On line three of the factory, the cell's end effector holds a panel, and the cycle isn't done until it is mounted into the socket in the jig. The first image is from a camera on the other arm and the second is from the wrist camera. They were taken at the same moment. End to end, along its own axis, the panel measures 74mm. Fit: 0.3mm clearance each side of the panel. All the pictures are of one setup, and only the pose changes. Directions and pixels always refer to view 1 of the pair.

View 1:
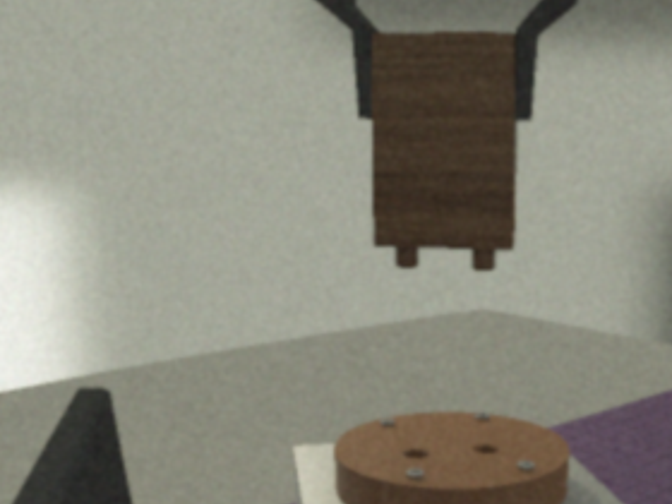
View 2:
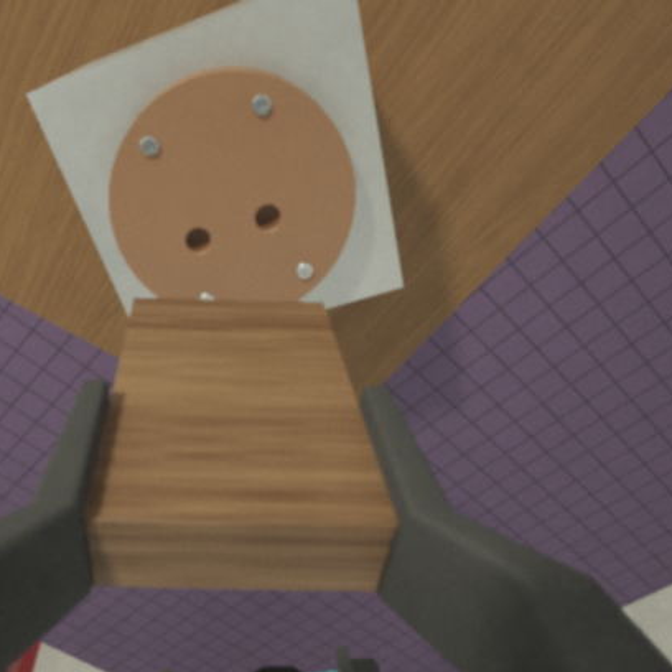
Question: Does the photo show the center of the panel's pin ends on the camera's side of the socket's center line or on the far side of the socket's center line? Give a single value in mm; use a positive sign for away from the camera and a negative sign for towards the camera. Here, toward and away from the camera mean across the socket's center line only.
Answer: 0

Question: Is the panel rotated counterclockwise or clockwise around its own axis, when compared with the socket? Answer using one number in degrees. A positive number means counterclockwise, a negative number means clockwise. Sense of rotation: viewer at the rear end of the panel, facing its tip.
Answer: -20

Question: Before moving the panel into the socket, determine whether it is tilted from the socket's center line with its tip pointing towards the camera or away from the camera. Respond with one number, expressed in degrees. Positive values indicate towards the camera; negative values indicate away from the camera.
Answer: -2

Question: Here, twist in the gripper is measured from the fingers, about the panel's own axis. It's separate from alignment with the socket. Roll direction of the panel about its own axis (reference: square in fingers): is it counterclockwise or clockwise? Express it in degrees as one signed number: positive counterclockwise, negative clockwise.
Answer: 0

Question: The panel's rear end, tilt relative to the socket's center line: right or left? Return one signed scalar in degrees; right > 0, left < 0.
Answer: 1

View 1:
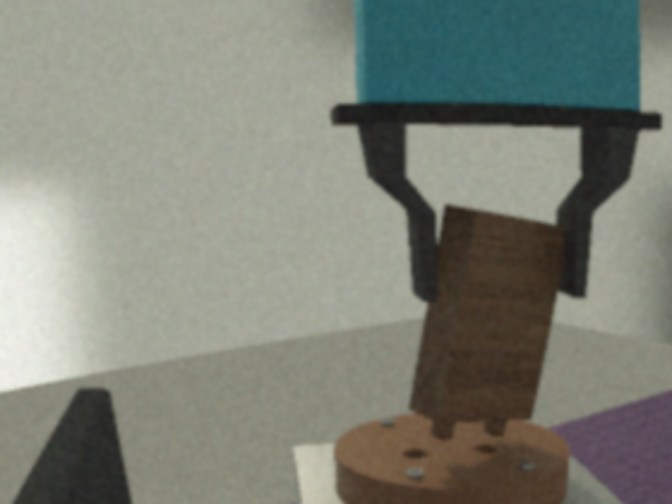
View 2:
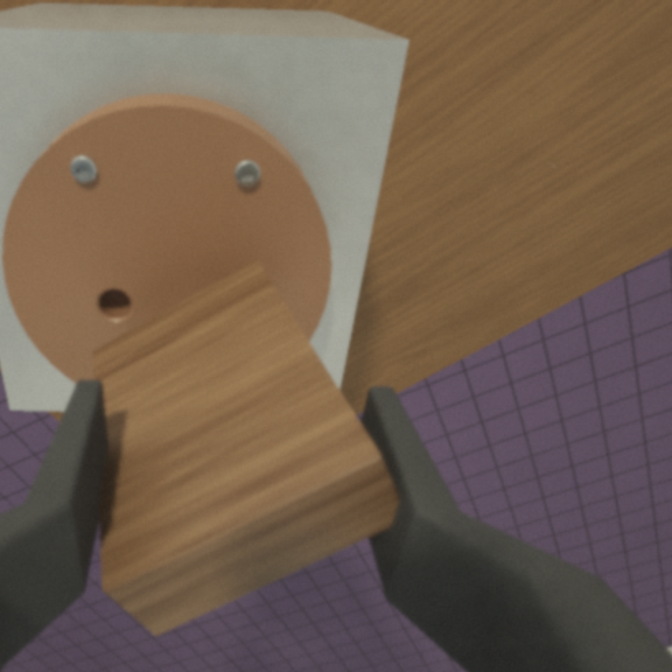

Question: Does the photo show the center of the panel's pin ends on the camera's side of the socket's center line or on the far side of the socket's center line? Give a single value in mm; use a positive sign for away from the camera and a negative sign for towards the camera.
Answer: 2

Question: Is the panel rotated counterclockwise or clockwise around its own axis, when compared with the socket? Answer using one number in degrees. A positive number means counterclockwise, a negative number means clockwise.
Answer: 29

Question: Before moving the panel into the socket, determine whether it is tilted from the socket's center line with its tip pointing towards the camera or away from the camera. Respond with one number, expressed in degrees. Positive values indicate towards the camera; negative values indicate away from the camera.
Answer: 3

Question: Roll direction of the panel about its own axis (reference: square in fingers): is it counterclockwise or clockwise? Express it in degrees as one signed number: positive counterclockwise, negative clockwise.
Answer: 29

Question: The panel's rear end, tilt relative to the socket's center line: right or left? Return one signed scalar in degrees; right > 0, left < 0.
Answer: 10

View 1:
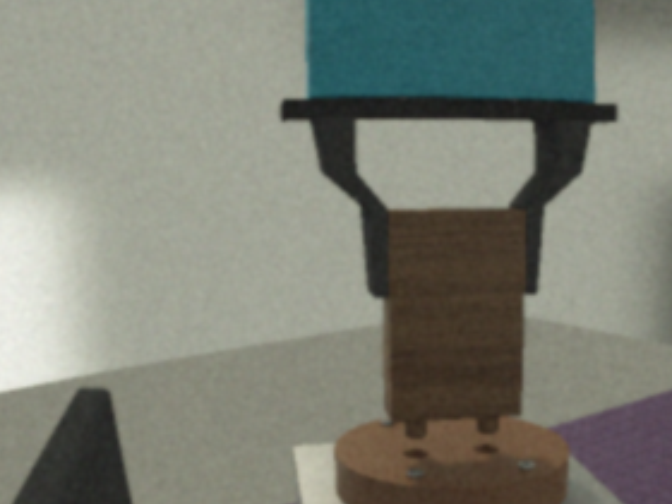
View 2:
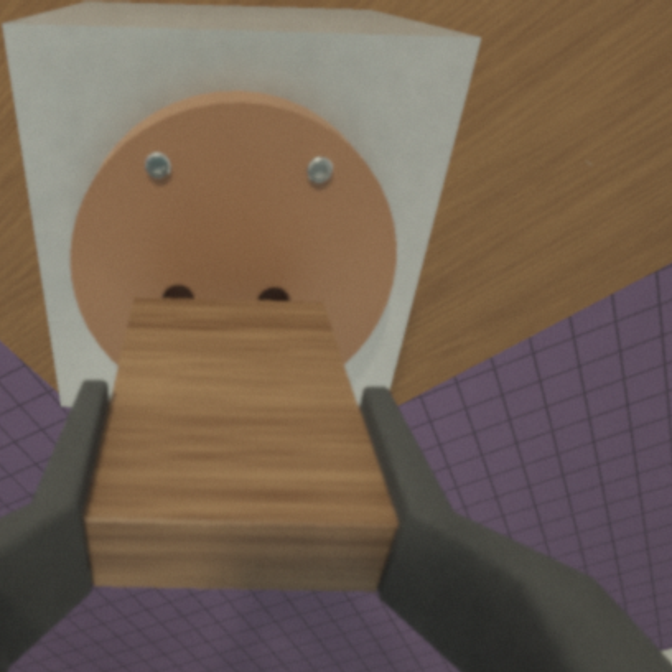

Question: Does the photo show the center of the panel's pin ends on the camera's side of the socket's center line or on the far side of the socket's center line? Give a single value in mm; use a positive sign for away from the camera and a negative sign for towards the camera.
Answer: 0

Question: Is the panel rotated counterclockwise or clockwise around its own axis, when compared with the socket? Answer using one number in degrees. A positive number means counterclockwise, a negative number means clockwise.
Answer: 0

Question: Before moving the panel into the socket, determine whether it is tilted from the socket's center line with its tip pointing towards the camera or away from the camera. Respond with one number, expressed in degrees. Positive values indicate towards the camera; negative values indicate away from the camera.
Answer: 0

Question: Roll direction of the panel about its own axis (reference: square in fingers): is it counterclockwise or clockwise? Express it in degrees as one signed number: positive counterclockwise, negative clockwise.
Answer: 0

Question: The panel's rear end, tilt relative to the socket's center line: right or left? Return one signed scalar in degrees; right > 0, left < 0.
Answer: 0

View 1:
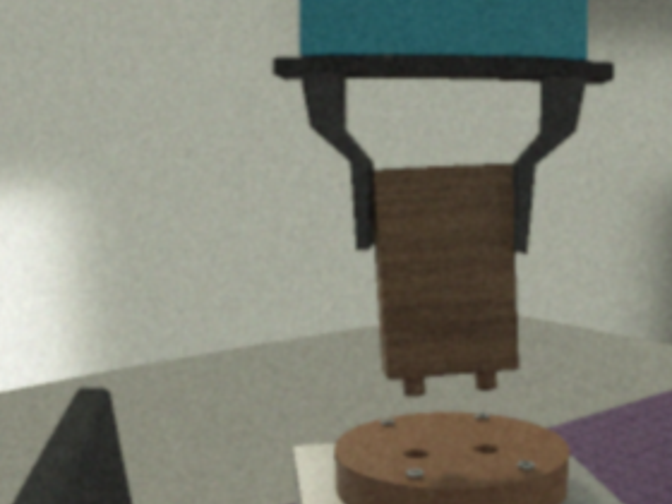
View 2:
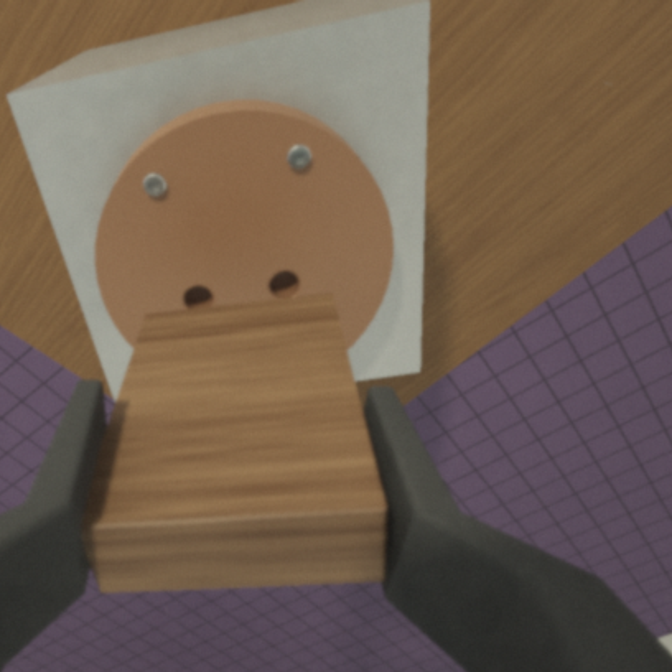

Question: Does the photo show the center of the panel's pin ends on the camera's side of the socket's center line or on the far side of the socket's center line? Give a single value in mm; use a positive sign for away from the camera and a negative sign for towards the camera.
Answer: 3

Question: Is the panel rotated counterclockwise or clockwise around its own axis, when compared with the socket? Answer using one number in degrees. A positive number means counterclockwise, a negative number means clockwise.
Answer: -2

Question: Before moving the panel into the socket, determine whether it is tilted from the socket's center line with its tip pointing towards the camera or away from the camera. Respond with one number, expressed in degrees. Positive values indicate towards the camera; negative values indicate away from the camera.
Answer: 1

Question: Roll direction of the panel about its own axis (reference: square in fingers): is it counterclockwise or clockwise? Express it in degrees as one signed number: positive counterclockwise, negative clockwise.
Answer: 11

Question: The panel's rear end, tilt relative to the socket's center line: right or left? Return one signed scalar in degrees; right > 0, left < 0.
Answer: -3

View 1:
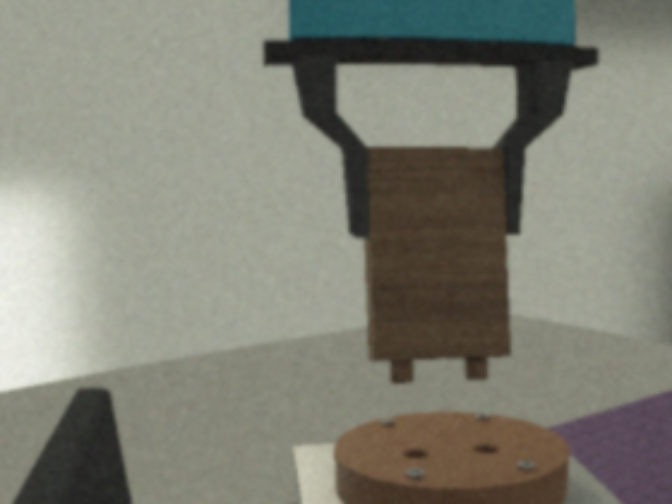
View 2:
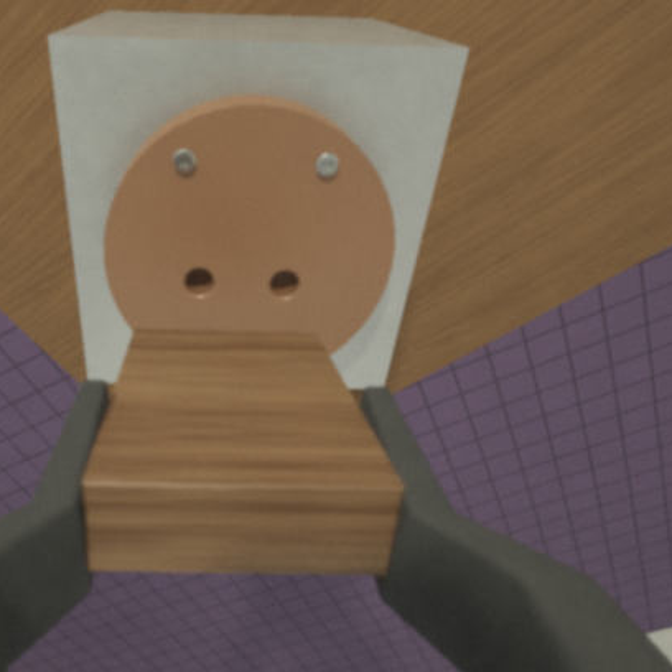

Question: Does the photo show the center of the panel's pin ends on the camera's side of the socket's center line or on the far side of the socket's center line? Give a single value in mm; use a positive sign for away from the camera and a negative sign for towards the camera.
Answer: -7

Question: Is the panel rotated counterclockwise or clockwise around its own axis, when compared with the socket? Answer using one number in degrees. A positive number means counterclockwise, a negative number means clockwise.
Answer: 0

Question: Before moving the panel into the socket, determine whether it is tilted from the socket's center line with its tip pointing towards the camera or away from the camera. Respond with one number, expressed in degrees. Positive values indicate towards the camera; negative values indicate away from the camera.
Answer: 12

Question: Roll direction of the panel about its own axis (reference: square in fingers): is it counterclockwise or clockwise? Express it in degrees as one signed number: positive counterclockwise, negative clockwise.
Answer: 0

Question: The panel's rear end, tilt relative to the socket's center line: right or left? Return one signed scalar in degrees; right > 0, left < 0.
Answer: -2
